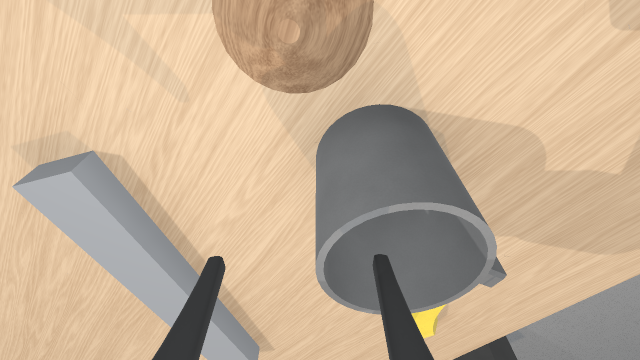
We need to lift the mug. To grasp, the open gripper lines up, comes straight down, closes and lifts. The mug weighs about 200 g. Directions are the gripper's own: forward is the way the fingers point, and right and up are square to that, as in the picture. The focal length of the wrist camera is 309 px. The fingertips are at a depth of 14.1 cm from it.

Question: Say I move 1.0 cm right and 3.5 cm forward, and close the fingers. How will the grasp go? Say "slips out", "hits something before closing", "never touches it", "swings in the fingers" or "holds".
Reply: holds

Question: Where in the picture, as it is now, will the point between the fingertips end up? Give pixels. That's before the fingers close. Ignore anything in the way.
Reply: (320, 208)
